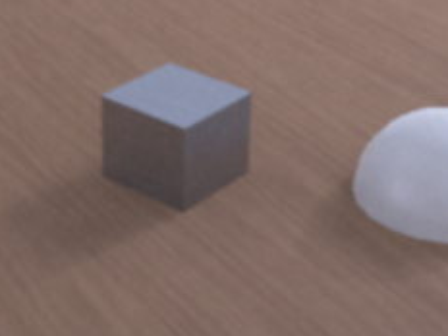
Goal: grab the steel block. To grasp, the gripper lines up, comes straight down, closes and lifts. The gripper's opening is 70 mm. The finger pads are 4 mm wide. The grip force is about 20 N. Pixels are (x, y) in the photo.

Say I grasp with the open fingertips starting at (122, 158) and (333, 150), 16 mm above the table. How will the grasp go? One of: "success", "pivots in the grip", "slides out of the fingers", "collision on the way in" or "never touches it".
slides out of the fingers
